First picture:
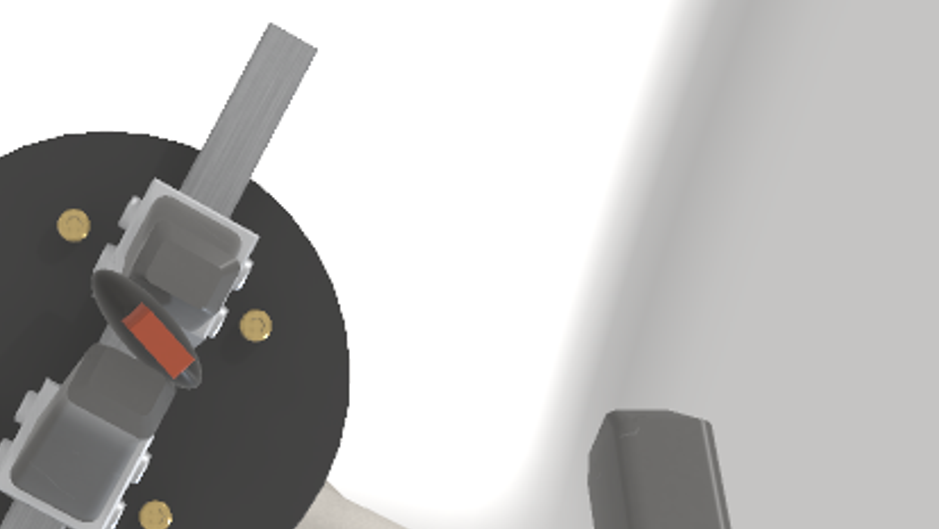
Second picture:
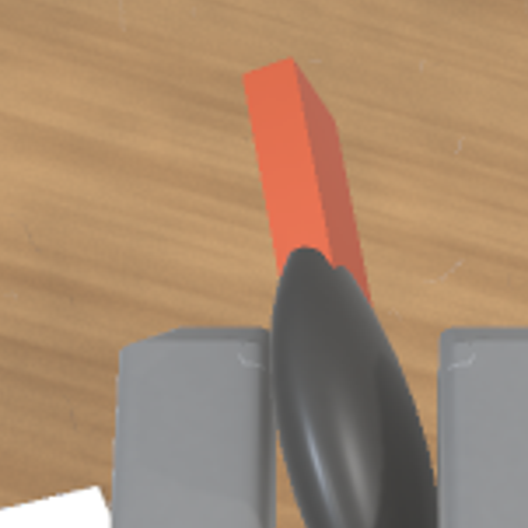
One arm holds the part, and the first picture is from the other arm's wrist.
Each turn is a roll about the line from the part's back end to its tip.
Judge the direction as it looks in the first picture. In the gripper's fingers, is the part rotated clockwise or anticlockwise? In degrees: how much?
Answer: 19 deg clockwise
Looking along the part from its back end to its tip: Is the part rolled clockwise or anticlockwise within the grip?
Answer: Anticlockwise
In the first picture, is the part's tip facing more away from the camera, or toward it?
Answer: Toward
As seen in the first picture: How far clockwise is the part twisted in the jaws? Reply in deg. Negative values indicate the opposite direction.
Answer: 19
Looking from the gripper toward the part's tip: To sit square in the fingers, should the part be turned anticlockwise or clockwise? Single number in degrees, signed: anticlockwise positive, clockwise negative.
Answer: -19
